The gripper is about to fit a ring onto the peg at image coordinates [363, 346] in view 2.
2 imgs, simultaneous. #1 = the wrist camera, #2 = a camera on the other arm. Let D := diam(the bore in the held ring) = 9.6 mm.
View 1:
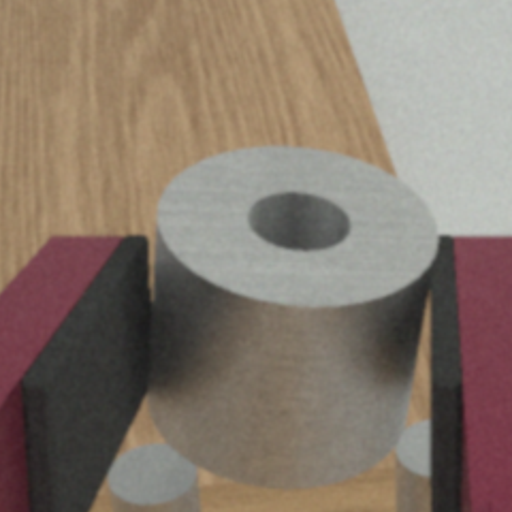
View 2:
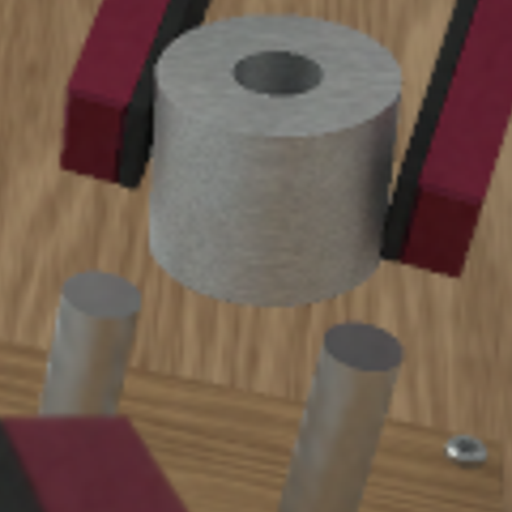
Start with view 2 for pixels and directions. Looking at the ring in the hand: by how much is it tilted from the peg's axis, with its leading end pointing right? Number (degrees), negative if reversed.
8
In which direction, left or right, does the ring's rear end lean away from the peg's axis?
left
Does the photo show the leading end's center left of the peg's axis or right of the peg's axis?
left
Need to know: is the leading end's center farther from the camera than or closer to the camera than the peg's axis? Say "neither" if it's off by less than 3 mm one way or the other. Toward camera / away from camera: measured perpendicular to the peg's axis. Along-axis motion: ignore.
neither
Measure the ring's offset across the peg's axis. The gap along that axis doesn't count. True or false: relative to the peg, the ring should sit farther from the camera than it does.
False
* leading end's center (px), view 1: [278, 400]
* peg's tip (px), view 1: [152, 473]
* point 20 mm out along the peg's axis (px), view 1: [133, 322]
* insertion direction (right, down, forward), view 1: [-0.01, 0.81, 0.59]
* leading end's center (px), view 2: [265, 242]
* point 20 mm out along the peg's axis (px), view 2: [404, 201]
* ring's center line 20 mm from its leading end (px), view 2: [277, 88]
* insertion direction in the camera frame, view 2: [-0.07, 0.77, 0.64]
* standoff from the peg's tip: 10.1 mm
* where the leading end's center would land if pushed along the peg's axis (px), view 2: [247, 314]
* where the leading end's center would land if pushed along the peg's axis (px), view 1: [282, 473]
